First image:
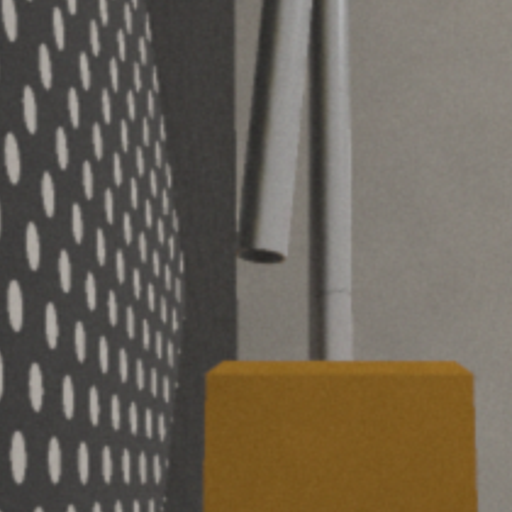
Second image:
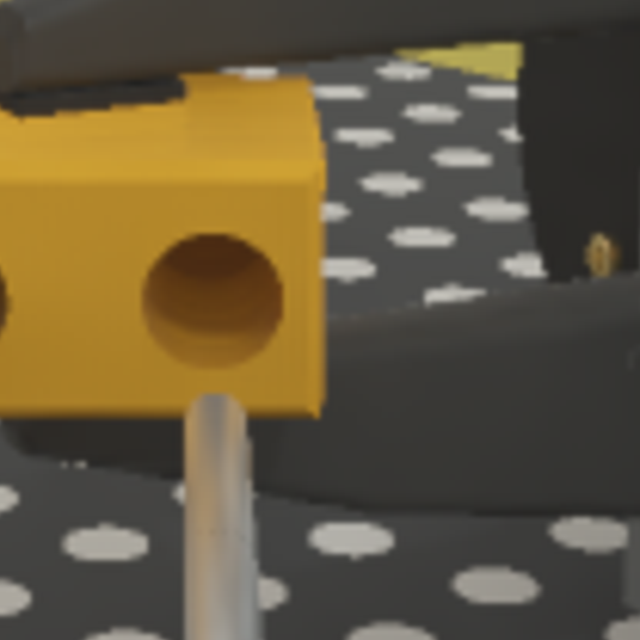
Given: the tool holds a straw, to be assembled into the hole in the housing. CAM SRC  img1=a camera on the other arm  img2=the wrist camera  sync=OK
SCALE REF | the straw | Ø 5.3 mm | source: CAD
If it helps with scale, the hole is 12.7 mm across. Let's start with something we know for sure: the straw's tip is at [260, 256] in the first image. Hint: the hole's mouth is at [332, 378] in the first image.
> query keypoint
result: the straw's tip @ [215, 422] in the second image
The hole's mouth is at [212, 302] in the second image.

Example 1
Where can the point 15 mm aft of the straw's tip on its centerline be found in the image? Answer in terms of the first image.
[275, 117]
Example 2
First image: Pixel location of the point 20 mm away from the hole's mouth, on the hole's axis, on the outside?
[332, 185]
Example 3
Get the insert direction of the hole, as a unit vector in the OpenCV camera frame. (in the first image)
[0.00, 0.98, -0.22]
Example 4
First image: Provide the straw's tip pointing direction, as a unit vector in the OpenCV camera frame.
[-0.09, 0.97, -0.22]
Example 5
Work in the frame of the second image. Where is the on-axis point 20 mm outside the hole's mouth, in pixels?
[215, 368]
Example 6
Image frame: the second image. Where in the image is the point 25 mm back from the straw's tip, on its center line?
[218, 496]
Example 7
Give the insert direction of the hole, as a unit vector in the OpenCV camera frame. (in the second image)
[-0.02, -0.32, 0.95]
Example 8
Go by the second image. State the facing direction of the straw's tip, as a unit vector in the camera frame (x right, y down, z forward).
[-0.02, -0.24, 0.97]
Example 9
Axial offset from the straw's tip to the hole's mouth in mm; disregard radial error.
12.4 mm
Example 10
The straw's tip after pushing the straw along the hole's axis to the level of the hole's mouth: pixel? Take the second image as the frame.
[214, 379]
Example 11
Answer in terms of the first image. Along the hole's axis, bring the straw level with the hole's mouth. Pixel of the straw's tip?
[259, 378]
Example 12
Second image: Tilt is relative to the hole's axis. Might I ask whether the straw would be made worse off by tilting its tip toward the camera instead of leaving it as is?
No
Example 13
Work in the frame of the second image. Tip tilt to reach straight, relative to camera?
5° toward the camera.
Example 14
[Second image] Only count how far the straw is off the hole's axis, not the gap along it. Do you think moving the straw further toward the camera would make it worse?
No
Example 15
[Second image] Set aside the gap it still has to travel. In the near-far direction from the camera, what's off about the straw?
It's too far from the camera.
